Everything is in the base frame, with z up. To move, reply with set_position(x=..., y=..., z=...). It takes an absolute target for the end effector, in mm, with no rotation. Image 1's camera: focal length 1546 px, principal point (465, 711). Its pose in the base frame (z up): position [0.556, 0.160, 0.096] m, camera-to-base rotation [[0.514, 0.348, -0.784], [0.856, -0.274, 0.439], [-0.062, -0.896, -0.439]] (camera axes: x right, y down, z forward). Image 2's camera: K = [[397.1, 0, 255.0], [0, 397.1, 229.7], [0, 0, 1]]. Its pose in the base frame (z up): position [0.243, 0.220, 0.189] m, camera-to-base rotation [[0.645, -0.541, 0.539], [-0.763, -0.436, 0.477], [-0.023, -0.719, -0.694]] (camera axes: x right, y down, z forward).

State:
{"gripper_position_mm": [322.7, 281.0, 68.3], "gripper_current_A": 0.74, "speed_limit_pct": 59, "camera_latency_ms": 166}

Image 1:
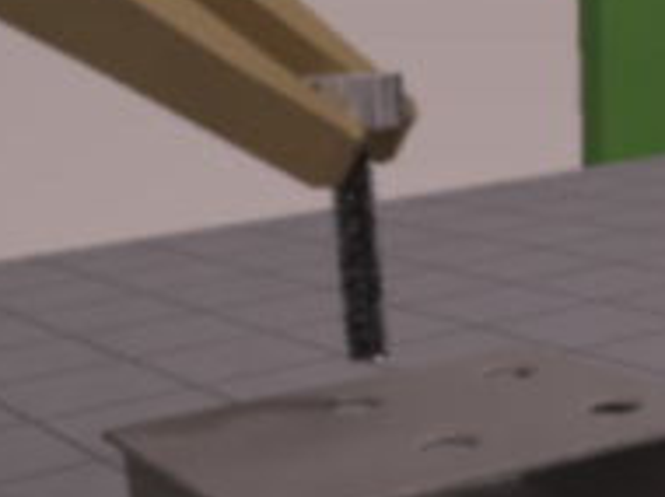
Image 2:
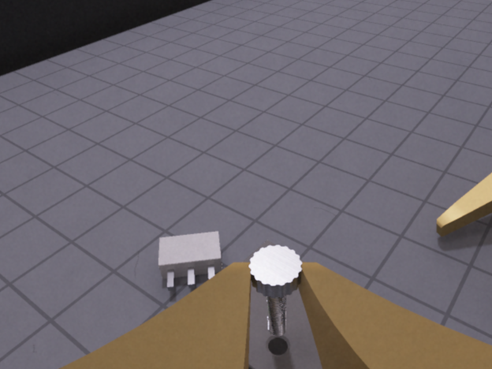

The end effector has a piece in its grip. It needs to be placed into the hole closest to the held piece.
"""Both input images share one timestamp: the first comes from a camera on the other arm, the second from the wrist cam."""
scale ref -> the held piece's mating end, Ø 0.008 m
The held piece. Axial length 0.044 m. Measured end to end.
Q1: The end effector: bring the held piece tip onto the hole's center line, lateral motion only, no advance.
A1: set_position(x=320.2, y=278.6, z=68.3)
